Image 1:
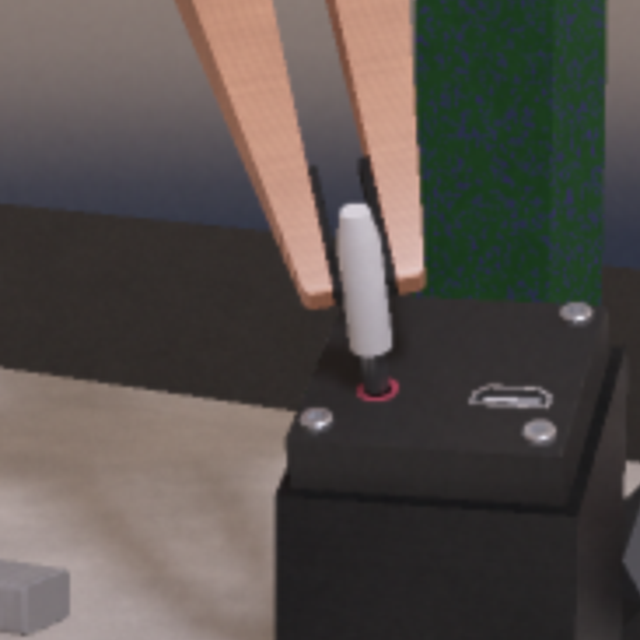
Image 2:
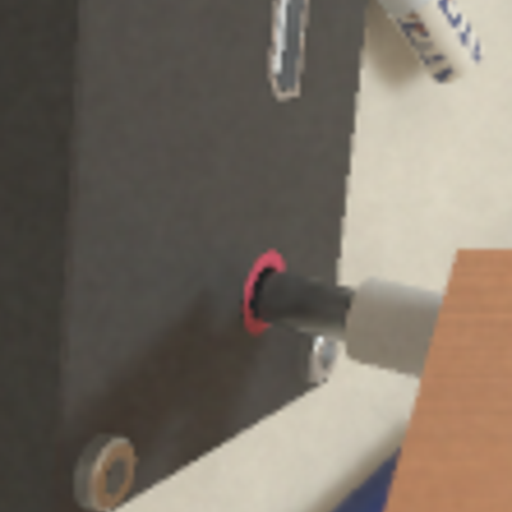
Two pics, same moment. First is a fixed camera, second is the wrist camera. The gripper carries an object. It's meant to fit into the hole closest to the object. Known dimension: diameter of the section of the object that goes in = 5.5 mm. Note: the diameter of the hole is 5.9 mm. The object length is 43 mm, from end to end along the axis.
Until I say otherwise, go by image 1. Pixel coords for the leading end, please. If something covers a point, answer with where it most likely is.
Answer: (376, 388)
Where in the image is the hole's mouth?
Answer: (377, 389)
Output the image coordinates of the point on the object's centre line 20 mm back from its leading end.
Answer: (366, 307)
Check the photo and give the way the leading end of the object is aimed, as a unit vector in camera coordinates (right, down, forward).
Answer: [0.12, 0.82, 0.56]
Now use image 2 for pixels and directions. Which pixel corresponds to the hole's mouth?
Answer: (263, 292)
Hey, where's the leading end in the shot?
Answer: (265, 294)
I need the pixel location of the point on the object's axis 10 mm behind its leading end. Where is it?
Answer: (354, 316)
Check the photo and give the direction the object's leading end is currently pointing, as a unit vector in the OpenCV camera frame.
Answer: [-0.93, -0.23, 0.29]
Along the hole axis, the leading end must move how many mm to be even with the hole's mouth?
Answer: 0.2 mm
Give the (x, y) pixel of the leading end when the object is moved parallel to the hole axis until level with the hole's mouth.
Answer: (263, 294)
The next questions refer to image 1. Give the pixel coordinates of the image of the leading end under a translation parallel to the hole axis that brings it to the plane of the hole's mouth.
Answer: (376, 389)
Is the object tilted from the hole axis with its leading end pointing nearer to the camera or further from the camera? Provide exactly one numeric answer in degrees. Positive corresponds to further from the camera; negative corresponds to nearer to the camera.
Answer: 0
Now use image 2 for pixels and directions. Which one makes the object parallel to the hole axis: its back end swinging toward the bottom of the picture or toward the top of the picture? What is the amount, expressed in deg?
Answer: 0 degrees
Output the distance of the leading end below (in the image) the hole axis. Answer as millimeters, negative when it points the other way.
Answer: 0.1
